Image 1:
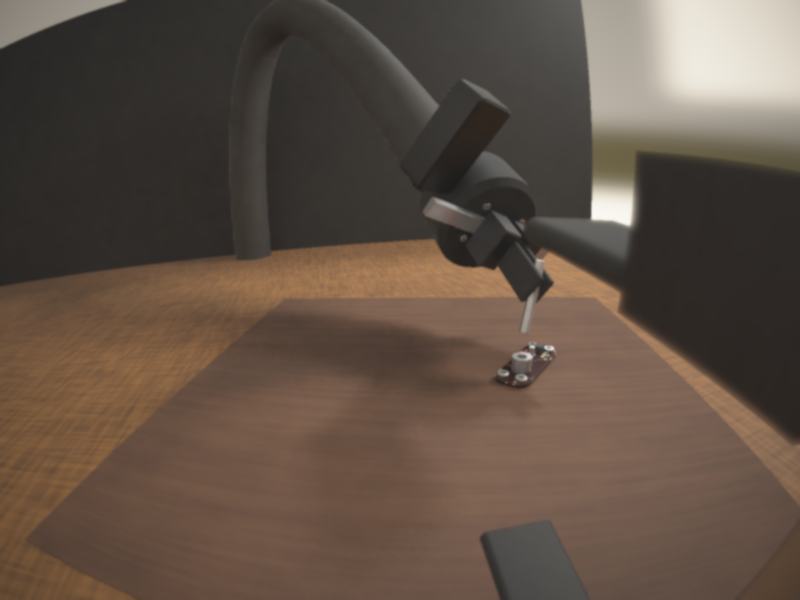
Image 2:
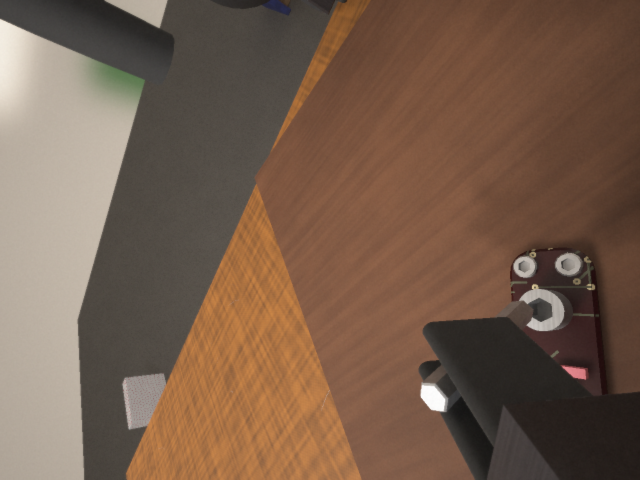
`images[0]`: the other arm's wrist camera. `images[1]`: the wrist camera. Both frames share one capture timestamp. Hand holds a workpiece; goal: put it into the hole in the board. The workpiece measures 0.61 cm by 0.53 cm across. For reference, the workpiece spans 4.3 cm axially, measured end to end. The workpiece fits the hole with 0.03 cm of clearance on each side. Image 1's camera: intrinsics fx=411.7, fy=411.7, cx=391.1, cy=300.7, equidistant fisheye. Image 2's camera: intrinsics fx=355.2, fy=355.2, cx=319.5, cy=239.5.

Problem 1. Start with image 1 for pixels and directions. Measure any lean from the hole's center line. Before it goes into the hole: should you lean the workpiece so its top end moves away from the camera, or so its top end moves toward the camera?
toward

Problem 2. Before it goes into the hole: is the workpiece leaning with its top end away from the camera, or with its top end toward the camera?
away

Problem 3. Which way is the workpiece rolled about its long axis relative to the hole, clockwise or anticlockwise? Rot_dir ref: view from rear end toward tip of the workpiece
clockwise

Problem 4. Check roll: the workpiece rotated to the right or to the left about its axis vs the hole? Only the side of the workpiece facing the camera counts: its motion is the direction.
left

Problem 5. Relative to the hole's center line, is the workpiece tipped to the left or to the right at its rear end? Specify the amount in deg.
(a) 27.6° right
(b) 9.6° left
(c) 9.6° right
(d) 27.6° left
c

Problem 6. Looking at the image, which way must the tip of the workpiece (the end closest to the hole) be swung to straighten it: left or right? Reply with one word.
right

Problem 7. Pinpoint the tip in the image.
(523, 333)

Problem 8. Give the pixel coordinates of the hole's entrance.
(522, 356)

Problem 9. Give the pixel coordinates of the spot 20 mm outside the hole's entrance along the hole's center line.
(524, 324)

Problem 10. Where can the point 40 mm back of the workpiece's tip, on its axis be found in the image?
(538, 265)

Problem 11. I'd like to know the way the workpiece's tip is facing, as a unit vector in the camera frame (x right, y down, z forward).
[-0.22, 0.97, 0.04]

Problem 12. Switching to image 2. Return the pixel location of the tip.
(521, 310)

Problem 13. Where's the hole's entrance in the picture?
(540, 309)

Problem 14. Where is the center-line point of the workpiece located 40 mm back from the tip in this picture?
(441, 389)

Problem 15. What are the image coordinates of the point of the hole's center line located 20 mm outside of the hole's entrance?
(512, 310)

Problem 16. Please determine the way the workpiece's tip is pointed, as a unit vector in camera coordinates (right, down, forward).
[0.73, -0.24, 0.63]

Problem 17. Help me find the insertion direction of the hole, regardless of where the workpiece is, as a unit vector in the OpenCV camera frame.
[0.75, 0.12, 0.65]

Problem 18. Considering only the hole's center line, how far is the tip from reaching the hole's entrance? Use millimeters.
14.7 mm

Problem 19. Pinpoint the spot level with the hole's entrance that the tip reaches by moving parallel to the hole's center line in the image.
(541, 310)

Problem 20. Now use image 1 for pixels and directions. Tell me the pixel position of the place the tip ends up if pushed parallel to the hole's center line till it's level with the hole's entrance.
(521, 356)

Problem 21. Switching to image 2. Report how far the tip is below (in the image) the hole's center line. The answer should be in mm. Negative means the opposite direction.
+0.1

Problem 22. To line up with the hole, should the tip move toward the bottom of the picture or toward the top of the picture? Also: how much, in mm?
up, 0.1 mm
